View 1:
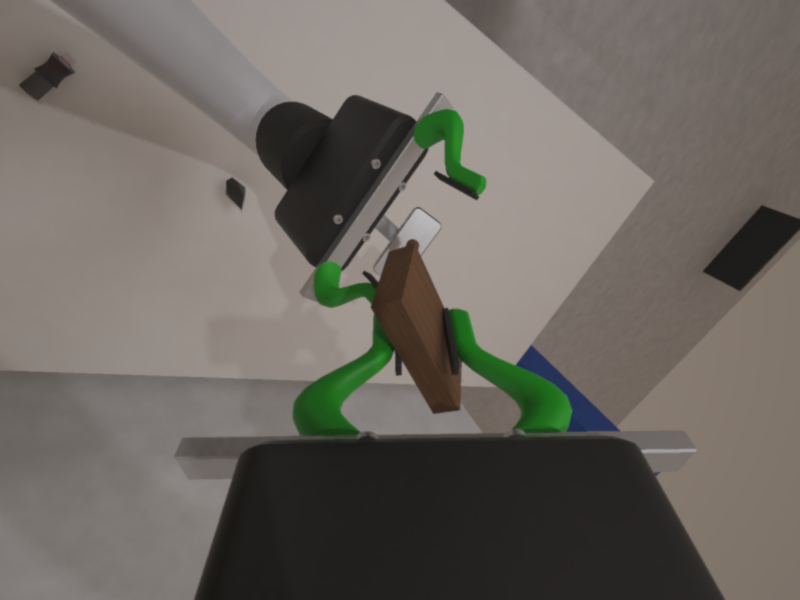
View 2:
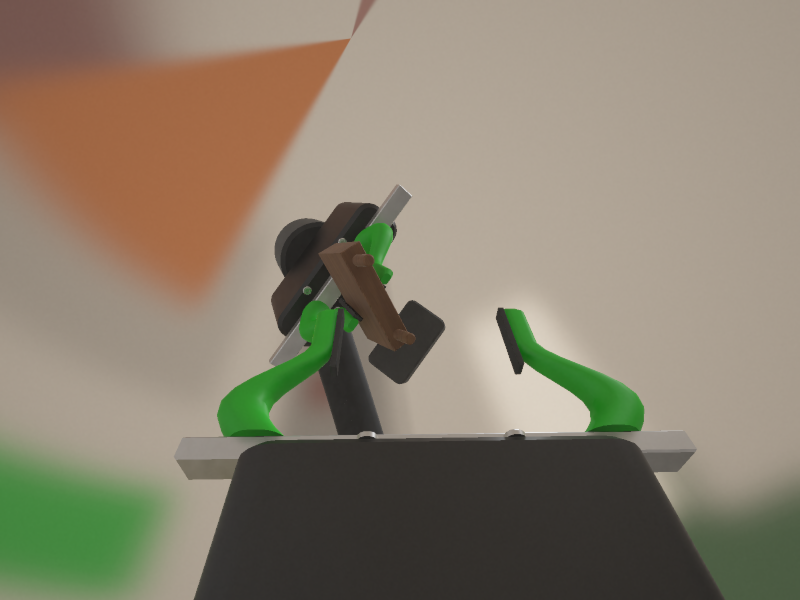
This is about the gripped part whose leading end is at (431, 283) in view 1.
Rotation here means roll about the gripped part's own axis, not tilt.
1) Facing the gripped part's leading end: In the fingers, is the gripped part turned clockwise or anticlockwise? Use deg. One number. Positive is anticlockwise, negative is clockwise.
-25

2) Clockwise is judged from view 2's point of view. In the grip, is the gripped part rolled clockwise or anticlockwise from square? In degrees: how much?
clockwise, 25°
